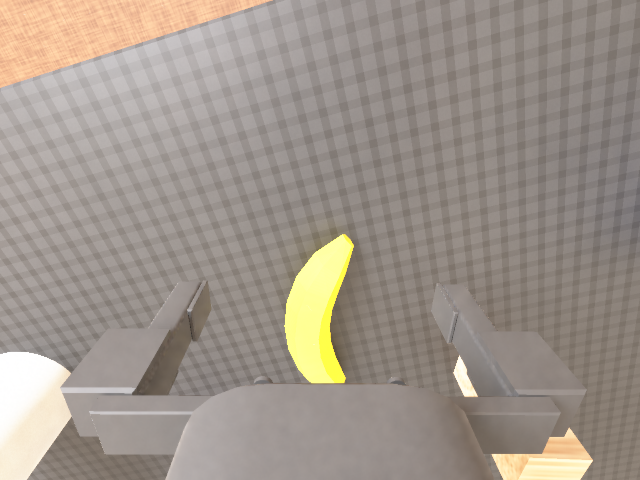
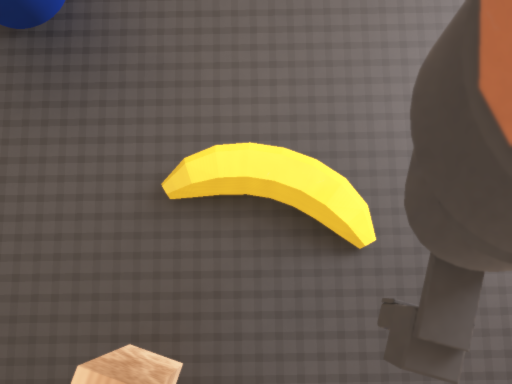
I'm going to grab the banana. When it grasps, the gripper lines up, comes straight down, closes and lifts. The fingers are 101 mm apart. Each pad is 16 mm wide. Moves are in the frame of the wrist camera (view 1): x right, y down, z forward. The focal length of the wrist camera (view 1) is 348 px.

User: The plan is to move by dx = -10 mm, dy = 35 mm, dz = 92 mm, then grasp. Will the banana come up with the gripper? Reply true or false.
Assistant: true
